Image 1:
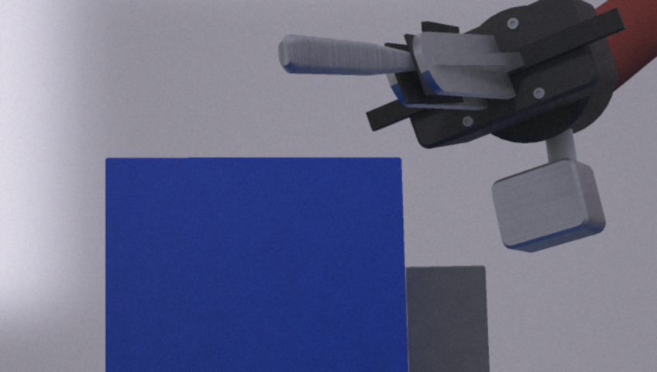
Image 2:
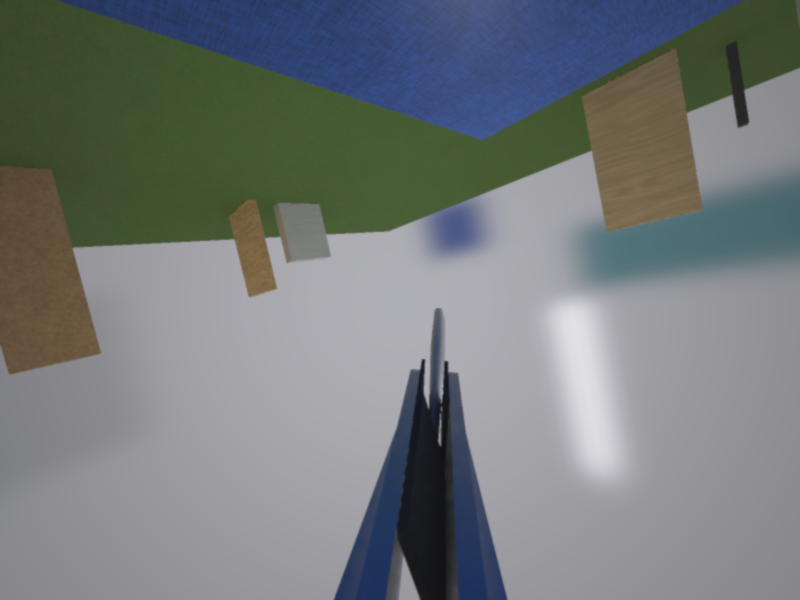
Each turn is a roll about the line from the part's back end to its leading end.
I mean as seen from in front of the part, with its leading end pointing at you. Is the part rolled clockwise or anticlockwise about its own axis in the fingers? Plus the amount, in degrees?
Clockwise, 18°
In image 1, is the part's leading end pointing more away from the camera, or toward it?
Toward
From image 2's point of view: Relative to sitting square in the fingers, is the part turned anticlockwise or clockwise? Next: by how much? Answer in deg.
Anticlockwise, 18°
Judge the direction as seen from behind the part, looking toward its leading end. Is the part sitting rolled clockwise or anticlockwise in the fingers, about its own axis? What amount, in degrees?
Anticlockwise, 18°
